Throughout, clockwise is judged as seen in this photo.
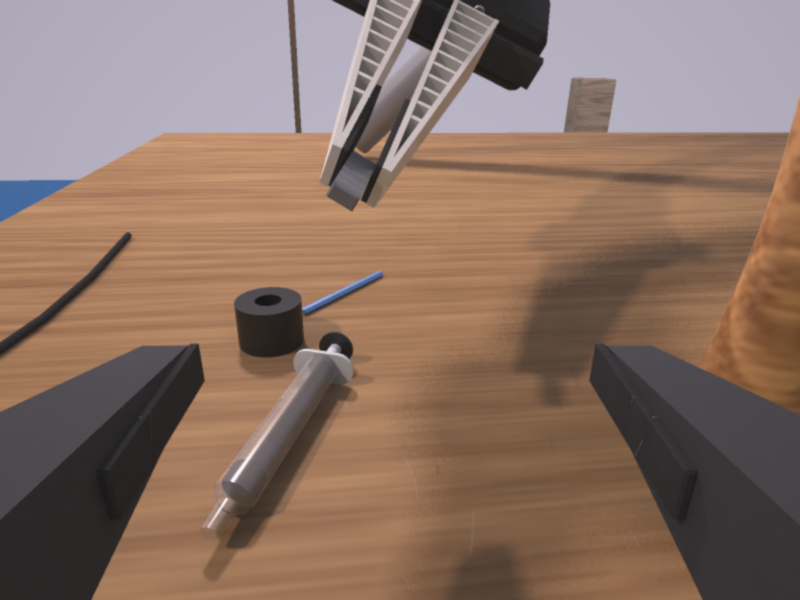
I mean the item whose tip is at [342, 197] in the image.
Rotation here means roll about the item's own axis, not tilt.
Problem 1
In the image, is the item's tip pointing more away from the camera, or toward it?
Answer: Toward
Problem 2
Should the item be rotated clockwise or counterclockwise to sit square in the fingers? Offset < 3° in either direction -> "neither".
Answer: Counterclockwise
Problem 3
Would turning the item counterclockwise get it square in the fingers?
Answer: Yes
